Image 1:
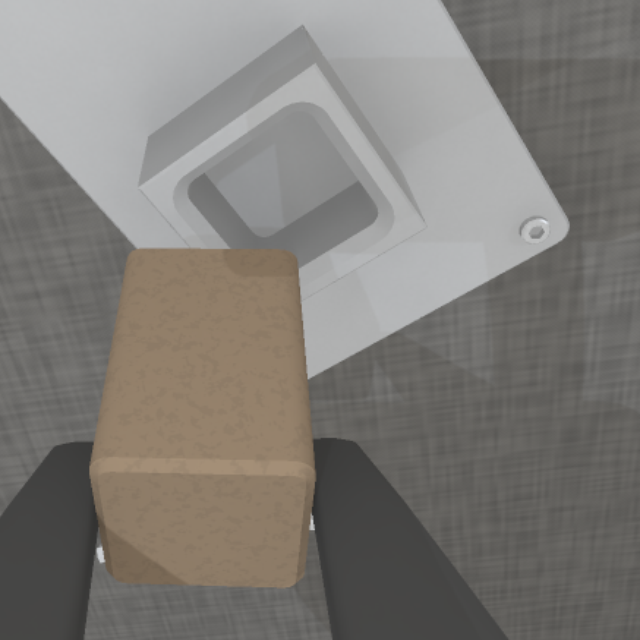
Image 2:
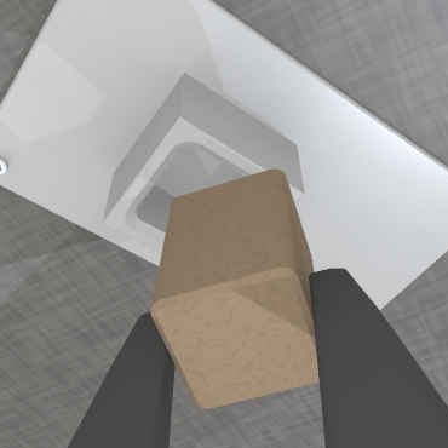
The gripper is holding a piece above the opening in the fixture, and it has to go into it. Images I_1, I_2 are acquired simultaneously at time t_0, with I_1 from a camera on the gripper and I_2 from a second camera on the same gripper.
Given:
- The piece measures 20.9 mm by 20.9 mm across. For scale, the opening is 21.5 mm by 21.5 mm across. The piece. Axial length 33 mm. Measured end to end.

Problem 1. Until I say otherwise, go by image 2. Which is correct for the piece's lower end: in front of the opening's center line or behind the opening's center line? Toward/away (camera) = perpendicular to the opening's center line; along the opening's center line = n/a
In front
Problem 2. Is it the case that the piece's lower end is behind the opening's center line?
No
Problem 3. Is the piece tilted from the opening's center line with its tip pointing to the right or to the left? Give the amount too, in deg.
2 degrees right
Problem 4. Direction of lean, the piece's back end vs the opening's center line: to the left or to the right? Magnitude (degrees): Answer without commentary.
2 degrees left
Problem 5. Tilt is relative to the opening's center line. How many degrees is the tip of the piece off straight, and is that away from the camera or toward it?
8°, away from the camera
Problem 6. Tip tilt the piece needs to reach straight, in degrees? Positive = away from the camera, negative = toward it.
-8°
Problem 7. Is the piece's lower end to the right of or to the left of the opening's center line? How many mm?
7.9 mm right
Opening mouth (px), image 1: (284, 209)
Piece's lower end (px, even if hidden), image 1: (212, 308)
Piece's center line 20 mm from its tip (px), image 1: (207, 428)
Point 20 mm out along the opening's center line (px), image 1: (294, 282)
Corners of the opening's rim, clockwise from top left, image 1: (179, 195), (305, 109), (387, 223), (265, 296)
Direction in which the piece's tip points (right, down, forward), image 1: [0.04, -0.64, 0.77]
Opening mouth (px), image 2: (202, 210)
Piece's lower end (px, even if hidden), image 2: (243, 231)
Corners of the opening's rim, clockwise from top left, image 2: (186, 146), (275, 199), (215, 265), (130, 220)
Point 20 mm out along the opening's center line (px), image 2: (199, 272)
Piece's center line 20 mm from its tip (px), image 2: (242, 293)
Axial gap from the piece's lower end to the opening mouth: 18.2 mm
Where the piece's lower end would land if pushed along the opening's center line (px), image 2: (241, 176)
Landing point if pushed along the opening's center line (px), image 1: (214, 240)
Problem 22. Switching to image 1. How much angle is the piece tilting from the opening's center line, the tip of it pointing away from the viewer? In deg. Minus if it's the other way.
-8
